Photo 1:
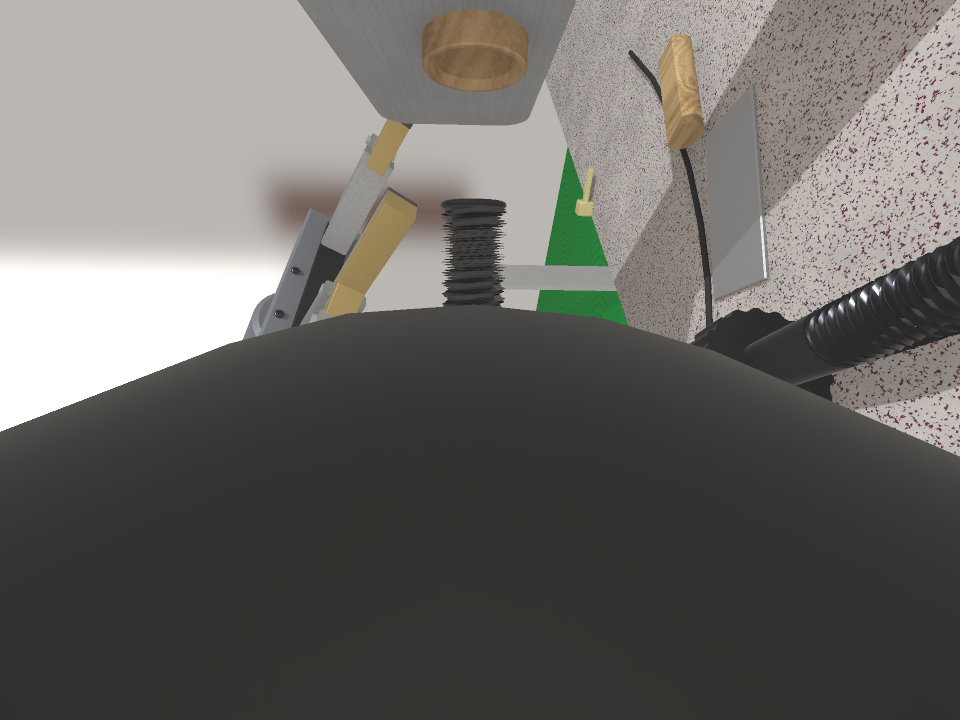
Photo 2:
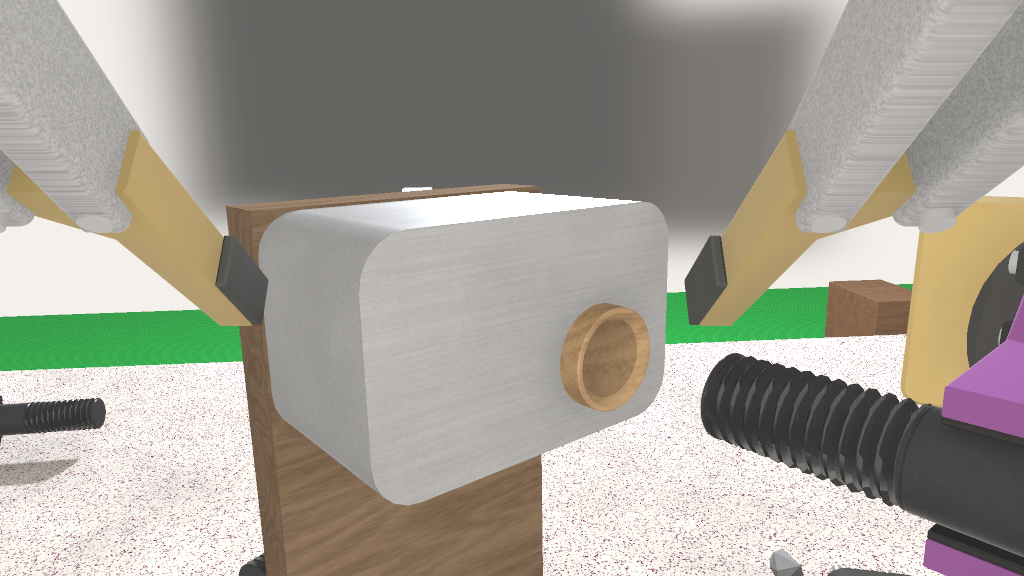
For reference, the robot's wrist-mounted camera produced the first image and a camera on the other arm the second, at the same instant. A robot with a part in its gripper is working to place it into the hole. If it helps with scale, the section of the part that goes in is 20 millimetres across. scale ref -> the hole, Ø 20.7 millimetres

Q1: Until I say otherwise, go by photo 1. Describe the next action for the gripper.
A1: It's lined up and straight, so push it straight in.
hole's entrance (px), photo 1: (474, 71)
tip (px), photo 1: (473, 202)
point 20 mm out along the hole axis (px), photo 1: (474, 155)
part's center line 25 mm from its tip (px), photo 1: (473, 289)
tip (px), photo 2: (725, 394)
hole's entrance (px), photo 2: (616, 360)
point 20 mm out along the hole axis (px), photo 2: (680, 380)
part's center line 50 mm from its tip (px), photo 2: (987, 480)
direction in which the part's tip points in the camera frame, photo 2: [-0.63, -0.17, 0.76]
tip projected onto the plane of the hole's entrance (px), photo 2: (615, 360)
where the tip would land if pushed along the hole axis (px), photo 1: (474, 71)
